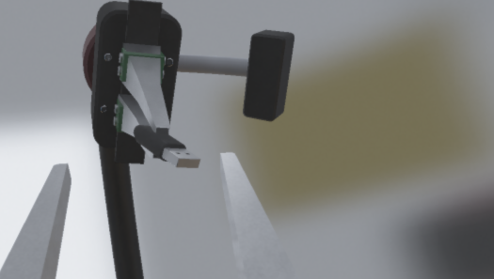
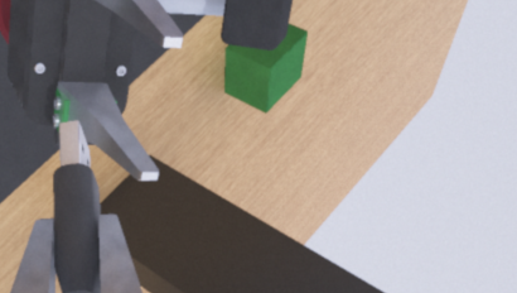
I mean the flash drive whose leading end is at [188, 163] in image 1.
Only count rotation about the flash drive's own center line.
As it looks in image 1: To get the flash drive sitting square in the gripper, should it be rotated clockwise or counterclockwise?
counterclockwise
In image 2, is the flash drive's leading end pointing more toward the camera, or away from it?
away
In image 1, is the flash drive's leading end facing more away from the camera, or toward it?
toward
